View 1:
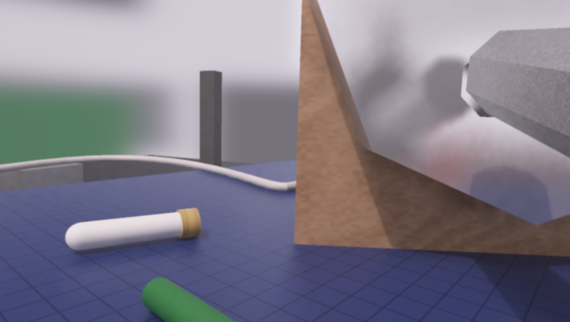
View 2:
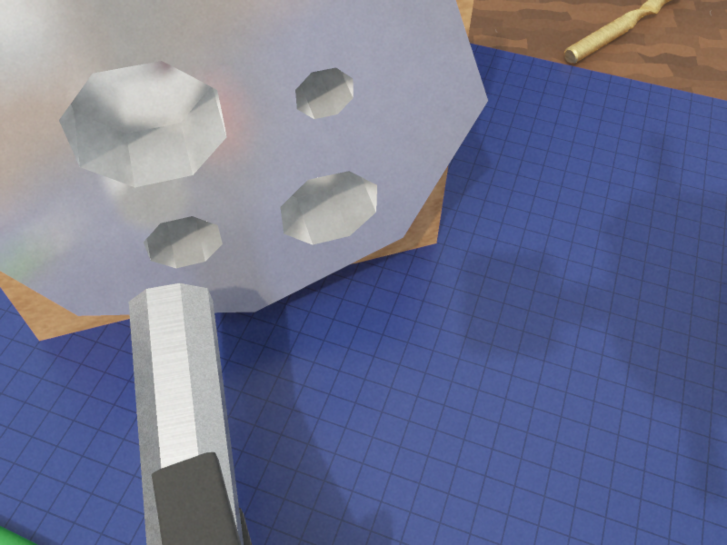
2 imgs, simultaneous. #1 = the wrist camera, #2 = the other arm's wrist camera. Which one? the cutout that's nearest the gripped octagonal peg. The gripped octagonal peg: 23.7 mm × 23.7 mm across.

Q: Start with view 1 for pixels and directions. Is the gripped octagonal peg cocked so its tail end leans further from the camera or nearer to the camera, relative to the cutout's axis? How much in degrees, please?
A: Nearer, 8°

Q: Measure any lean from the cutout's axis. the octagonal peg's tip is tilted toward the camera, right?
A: no

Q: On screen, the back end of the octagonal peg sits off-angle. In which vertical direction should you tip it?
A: Up

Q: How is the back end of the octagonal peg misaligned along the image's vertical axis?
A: Tilted down

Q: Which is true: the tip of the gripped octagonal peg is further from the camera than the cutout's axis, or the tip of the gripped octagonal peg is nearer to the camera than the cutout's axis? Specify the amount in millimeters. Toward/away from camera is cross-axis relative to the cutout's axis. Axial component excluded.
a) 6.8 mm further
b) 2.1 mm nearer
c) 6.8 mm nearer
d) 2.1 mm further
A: c

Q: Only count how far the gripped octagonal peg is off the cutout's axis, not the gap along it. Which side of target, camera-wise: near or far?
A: Near.
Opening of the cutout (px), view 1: (497, 82)
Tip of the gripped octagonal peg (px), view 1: (511, 73)
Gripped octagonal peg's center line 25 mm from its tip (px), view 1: (555, 82)
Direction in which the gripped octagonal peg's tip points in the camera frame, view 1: [0.16, -0.31, 0.94]
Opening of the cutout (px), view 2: (183, 243)
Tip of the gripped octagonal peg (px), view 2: (171, 300)
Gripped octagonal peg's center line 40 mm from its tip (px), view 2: (184, 427)
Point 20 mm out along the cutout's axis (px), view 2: (193, 290)
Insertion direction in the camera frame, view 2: [-0.30, -0.78, 0.56]
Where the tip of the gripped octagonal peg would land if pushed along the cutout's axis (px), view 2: (161, 247)
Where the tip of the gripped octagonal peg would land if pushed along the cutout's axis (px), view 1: (476, 80)

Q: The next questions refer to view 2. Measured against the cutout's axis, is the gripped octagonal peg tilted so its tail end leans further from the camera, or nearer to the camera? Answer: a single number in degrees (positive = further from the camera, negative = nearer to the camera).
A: 12

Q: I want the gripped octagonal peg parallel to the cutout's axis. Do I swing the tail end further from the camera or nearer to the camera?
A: Nearer
